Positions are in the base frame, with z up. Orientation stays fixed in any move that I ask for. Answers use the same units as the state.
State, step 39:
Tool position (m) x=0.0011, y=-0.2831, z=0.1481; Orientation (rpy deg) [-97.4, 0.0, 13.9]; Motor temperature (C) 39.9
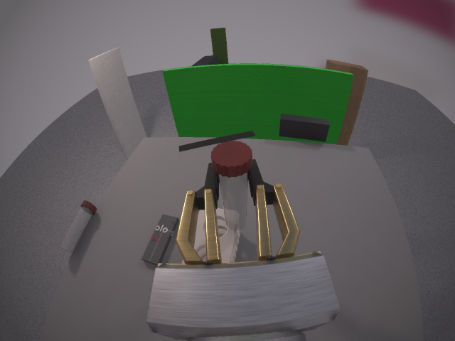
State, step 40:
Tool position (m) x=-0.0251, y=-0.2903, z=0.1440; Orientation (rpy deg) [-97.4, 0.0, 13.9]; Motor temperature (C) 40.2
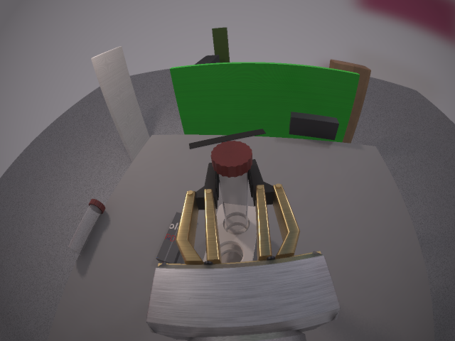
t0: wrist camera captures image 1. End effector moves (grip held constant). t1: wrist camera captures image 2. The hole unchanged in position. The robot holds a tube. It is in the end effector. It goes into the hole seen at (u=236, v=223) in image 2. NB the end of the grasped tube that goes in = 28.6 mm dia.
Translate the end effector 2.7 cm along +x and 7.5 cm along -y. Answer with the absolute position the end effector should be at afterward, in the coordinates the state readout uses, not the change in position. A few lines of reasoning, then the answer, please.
Now at x=-0.0251, y=-0.2903, z=0.1440
Move by x=0.0270, y=-0.0750, z=0.0000
x: -0.0251 + 0.0270 = 0.0019
y: -0.2903 - 0.0750 = -0.3653
z: 0.1440 + 0.0000 = 0.1440
Final answer: x=0.0019, y=-0.3653, z=0.1440
